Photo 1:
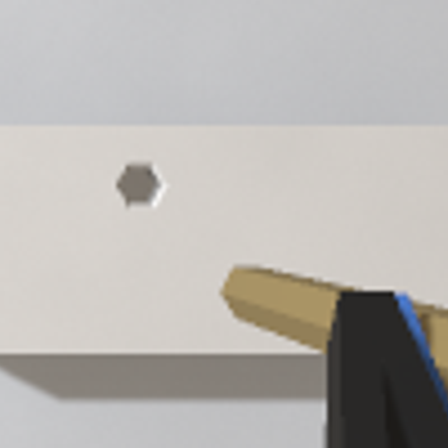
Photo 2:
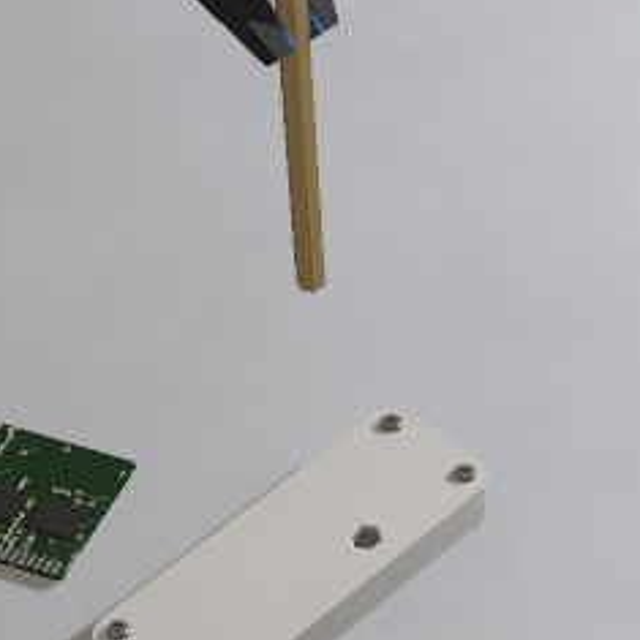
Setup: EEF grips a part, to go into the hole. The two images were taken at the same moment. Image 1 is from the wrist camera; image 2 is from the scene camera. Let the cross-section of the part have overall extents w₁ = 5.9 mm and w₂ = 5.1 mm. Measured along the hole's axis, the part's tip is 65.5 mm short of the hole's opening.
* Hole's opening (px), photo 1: [141, 185]
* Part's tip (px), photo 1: [247, 292]
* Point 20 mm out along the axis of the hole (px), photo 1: [164, 185]
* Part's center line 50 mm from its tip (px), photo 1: [410, 342]
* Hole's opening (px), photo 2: [364, 536]
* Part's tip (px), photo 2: [310, 283]
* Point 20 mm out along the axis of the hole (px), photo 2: [361, 472]
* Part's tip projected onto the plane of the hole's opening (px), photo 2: [326, 511]
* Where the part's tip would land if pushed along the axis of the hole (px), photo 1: [146, 261]

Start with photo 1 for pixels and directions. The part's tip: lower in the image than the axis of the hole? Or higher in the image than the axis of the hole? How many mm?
Lower, 11.2 mm

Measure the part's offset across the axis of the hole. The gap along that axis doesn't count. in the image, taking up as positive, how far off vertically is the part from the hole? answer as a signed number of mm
-11.2 mm

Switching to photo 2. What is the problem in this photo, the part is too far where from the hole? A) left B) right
A
